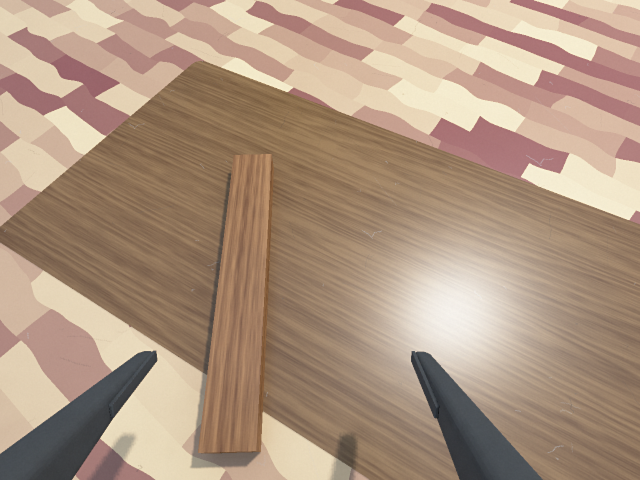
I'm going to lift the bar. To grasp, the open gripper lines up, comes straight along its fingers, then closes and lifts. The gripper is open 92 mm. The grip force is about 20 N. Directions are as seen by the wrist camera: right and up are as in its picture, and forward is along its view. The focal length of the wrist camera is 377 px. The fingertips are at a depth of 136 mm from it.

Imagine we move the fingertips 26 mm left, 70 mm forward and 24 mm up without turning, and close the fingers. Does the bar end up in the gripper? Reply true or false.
true

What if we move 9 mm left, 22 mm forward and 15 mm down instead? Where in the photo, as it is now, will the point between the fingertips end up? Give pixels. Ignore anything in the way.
(266, 375)

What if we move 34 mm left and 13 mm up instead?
(189, 319)
